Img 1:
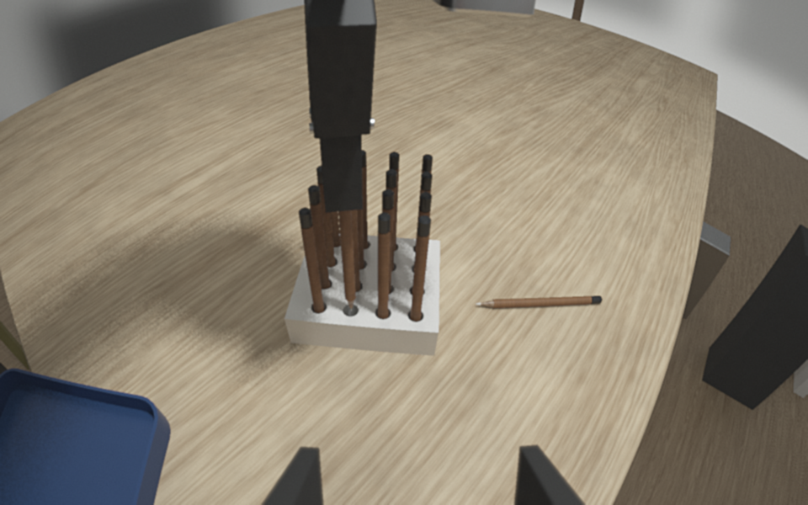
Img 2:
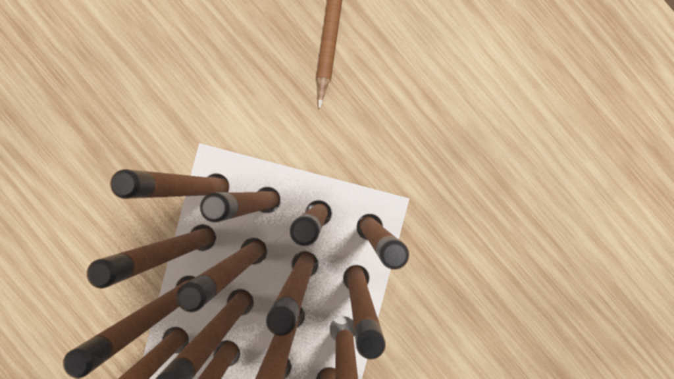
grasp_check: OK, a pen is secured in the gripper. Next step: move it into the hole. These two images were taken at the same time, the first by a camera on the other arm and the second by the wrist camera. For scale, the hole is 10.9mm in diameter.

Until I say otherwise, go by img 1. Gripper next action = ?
It's lined up and straight, so push it straight in.
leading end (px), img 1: [351, 310]
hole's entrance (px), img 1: [350, 310]
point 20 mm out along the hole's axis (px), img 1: [349, 290]
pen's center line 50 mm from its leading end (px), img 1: [347, 256]
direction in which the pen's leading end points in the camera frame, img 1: [-0.05, 0.72, 0.69]
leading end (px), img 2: [344, 328]
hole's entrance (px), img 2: [342, 329]
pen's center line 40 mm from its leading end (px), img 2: [346, 365]
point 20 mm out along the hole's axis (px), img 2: [343, 346]
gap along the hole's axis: 0.2 mm
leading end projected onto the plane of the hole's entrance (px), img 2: [344, 328]
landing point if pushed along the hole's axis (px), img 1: [351, 310]
